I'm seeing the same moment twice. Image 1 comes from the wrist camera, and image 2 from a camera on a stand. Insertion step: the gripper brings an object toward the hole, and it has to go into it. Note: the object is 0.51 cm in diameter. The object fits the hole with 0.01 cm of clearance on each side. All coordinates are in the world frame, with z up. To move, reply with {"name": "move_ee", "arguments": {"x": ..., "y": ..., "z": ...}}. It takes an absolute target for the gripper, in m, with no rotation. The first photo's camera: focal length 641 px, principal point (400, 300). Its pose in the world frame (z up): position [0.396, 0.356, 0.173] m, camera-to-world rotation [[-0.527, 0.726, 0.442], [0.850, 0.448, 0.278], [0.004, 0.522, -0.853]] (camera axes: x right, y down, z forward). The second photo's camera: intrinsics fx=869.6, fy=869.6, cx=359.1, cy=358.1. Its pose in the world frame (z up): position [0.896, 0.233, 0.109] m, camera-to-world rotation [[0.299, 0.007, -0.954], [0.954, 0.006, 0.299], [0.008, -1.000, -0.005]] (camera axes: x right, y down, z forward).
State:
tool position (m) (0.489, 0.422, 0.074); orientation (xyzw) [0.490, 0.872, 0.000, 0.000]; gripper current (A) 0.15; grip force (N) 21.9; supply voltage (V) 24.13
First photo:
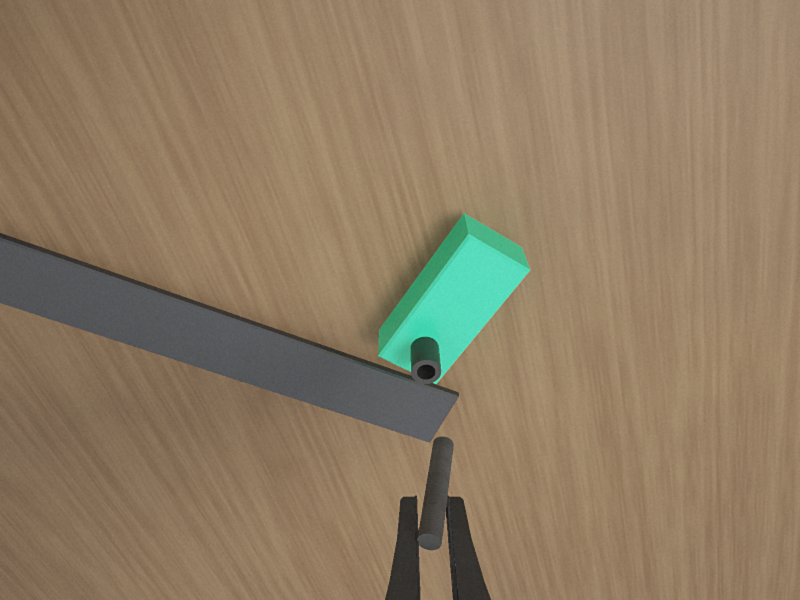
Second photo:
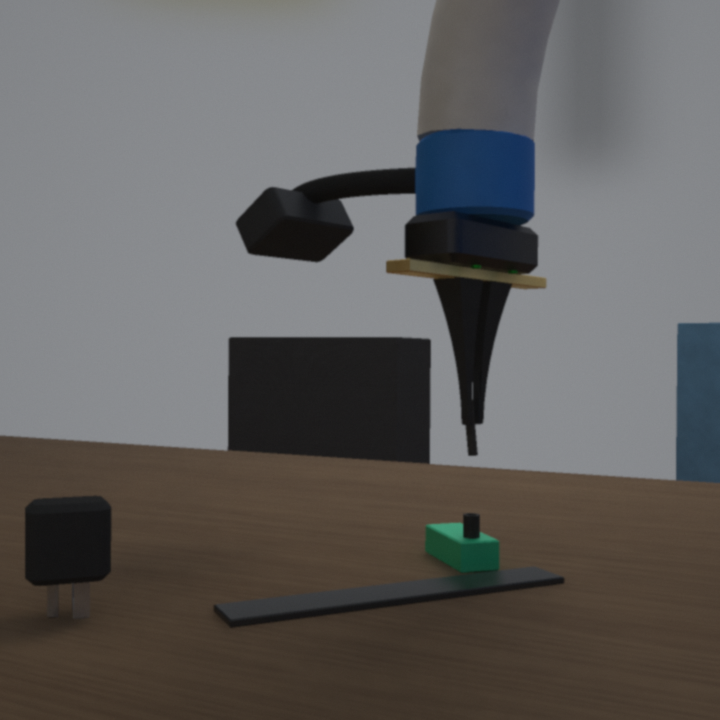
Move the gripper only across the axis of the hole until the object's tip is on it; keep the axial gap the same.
{"name": "move_ee", "arguments": {"x": 0.492, "y": 0.420, "z": 0.074}}
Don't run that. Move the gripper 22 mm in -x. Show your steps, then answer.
Now at (0.489, 0.422, 0.074)
Move by (-0.022, 0.000, 0.000)
x: 0.489 - 0.022 = 0.467
y: 0.422 + 0.000 = 0.422
z: 0.074 + 0.000 = 0.074
Answer: {"name": "move_ee", "arguments": {"x": 0.467, "y": 0.422, "z": 0.074}}
